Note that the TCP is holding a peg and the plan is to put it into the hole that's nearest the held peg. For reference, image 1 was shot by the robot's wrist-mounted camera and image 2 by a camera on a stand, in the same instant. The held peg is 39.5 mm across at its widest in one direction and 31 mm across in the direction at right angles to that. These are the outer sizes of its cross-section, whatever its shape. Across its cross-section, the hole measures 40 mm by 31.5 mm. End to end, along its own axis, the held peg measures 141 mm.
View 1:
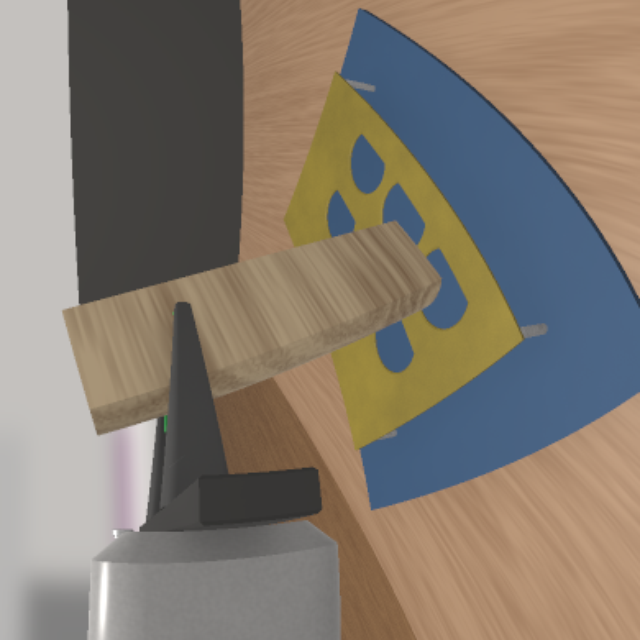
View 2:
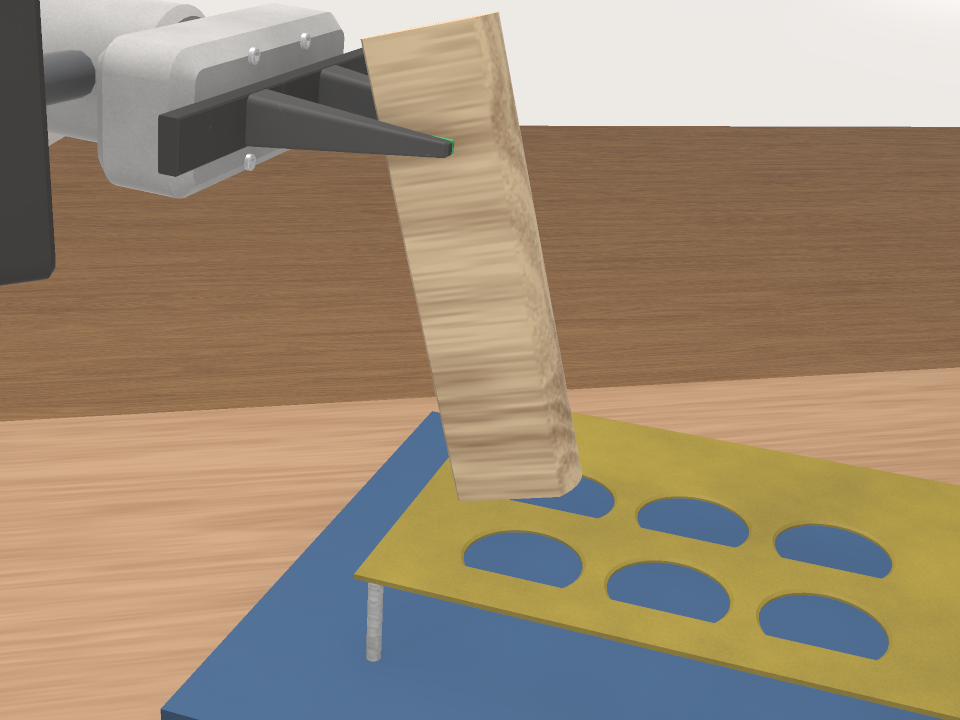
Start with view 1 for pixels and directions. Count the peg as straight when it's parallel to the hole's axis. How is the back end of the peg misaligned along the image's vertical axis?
Tilted down

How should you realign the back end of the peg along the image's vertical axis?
Tilt it up

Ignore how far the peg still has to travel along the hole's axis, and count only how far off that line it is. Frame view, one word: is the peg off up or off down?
up

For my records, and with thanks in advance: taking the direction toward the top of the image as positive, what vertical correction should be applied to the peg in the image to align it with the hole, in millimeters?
-10.6 mm

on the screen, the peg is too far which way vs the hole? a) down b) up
b

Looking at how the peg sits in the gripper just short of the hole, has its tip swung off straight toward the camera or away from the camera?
Its tip has swung 8° away from the camera.

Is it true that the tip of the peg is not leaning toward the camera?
Yes

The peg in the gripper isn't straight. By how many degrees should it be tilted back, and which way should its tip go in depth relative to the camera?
8°, tip toward the camera

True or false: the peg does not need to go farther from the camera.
False
